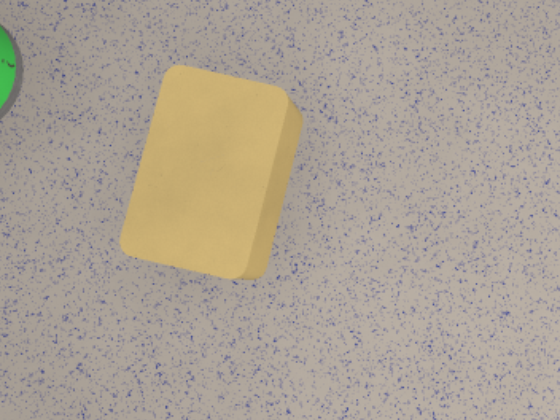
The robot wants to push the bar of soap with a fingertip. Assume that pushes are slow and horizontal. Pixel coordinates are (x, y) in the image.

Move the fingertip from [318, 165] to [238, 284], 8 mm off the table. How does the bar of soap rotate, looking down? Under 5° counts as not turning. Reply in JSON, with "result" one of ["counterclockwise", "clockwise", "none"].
{"result": "clockwise"}
